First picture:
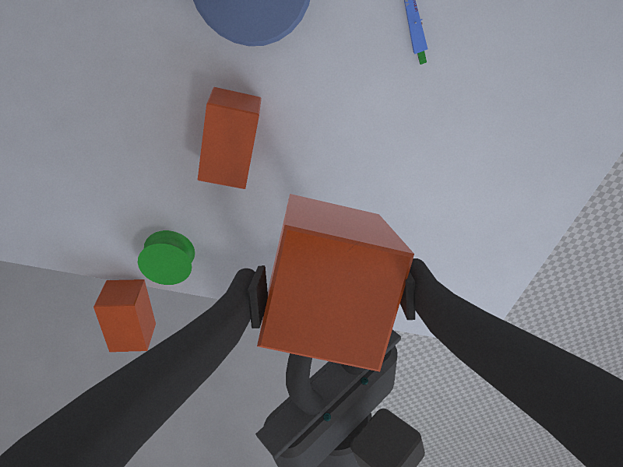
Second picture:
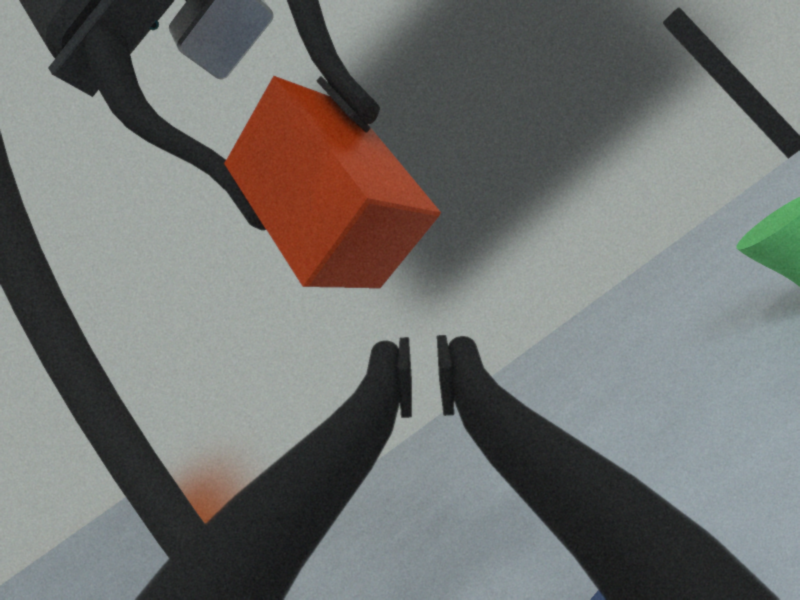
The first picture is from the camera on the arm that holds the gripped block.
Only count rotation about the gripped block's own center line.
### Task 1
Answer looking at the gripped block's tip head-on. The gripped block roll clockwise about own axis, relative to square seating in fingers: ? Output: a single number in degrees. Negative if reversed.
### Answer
-17
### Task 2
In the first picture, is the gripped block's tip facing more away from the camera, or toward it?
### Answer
away
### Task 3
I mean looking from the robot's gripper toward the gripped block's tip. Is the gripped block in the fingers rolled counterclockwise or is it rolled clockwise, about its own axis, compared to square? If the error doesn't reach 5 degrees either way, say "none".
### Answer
clockwise
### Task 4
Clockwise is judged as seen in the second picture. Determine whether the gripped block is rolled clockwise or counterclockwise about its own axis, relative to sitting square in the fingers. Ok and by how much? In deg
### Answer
counterclockwise, 17 degrees
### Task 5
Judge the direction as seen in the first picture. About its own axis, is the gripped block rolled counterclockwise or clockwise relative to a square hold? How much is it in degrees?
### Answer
clockwise, 17 degrees
